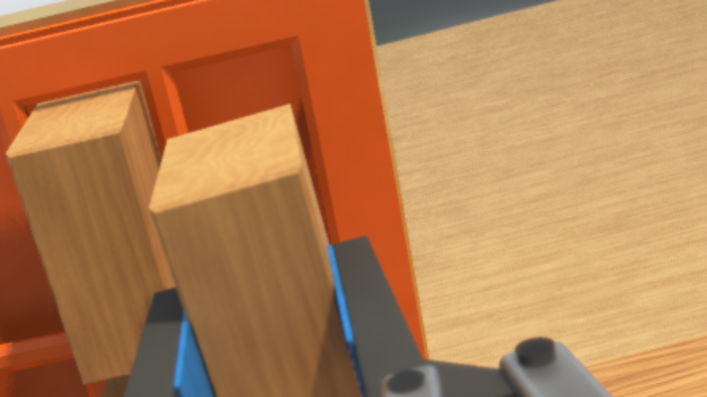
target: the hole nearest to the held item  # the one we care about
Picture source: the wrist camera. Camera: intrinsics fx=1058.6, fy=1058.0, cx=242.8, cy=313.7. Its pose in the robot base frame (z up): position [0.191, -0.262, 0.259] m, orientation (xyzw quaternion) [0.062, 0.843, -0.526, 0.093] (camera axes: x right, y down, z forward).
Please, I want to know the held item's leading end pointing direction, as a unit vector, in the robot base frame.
[0.00, -1.00, -0.05]
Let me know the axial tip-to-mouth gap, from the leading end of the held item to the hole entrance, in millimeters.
39.0 mm
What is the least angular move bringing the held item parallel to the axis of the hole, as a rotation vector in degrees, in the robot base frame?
[-3, 0, 0]
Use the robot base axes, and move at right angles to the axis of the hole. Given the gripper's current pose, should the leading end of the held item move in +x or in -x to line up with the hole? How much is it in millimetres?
+x, 0.7 mm
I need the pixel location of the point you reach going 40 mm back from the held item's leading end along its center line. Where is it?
(272, 335)
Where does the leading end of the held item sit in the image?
(267, 250)
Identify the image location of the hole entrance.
(259, 180)
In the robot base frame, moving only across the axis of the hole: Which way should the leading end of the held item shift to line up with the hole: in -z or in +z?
+z
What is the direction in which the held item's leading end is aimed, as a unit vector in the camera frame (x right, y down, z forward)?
[0.00, -0.40, 0.92]
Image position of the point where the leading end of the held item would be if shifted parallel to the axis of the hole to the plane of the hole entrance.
(263, 184)
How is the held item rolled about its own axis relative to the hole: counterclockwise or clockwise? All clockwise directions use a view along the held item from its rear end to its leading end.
counterclockwise
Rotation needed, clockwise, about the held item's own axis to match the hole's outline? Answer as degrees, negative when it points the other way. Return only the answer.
4
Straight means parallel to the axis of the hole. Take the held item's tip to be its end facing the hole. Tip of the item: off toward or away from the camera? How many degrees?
Away, 3°
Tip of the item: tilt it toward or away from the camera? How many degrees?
Toward, 3°
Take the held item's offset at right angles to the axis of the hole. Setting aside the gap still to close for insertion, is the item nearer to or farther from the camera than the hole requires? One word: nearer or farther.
farther
